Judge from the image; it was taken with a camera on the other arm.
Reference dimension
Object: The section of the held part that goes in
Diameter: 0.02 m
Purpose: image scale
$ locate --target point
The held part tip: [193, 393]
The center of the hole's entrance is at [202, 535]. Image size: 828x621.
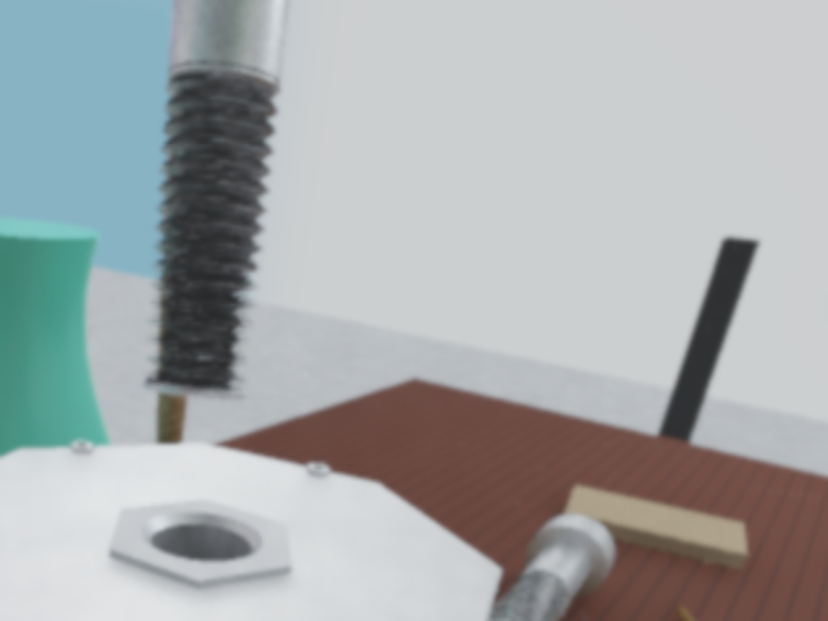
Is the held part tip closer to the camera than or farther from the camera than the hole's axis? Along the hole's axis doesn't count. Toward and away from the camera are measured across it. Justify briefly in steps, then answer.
Tip at [193, 393], hole at [202, 535]
Gap along the axis ≈ 31.3 mm
Pushed straight in, it lands at [181, 546]
Its miss has a component of 13.0 px closer to the camera
Scale that way ≈ 1.98 px/mm
Offset = 13.0 / 1.98 = 6.6 mm
Answer: Closer
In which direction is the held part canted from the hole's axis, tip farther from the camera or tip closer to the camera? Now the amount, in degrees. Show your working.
If it were straight, the held part would be seen about 75° from end-on
It's seen about 87° from end-on
Its upper end leans 87 - 75 = 12° farther from the camera, so its tip points closer to the camera
Answer: Closer, 12°
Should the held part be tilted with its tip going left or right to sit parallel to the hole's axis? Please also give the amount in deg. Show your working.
Tip at [193, 393]
50 mm back along its center line: [222, 97]
If it were straight, that would be at [219, 86]
The difference has a component of 2.6 px right
At about 6.03 px/mm, that's 2.6 / 6.03 = 0.4 mm
Its upper end leans asin(0.4 / 50) = 0° that way
Answer: 0°
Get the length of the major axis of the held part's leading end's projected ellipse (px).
97 px
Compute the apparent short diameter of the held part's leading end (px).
6 px
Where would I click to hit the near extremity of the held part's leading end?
[193, 396]
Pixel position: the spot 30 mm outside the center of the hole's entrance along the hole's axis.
[215, 393]
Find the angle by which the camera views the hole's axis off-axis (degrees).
66°
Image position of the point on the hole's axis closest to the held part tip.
[216, 387]
